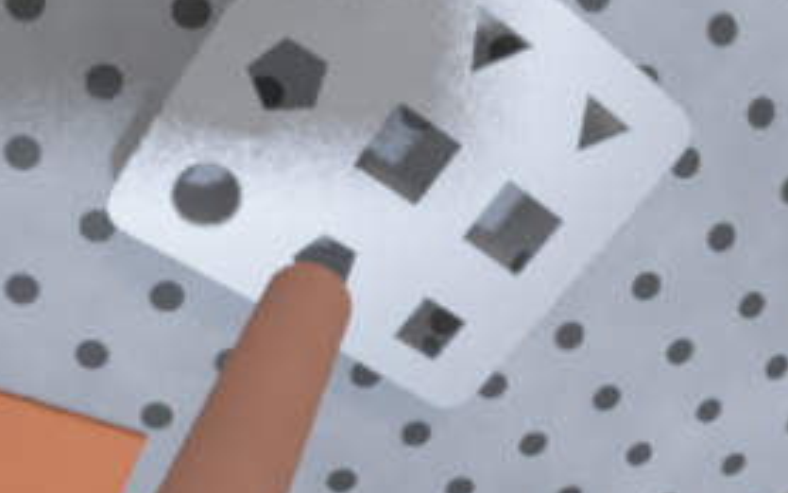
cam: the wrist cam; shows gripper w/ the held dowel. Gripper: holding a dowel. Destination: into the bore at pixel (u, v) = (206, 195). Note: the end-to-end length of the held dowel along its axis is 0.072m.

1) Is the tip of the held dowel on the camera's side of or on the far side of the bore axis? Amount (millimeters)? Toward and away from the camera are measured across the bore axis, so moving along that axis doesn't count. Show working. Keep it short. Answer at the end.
Tip at [307, 303], bore at [206, 195]
Gap along the axis ≈ 72.7 mm
Pushed straight in, it lands at [260, 138]
Its miss has a component of 46.7 px towards the camera
Scale that way ≈ 4.58 px/mm
Offset = 46.7 / 4.58 = 10.2 mm
Answer: camera's side, 10.2 mm

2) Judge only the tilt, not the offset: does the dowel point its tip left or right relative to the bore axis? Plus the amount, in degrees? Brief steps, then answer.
Tip at [307, 303]
30 mm back along its center line: [255, 422]
If it were straight, that would be at [341, 428]
The difference has a component of 83.8 px left
At about 9.03 px/mm, that's 83.8 / 9.03 = 9.3 mm
Its tail end leans asin(9.3 / 30) = 18° that way, so its tip points right
Answer: right, 18°
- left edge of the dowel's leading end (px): [264, 304]
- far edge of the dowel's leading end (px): [313, 342]
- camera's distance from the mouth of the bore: 20.5 cm
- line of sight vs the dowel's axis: 29°
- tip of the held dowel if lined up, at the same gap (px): [228, 381]
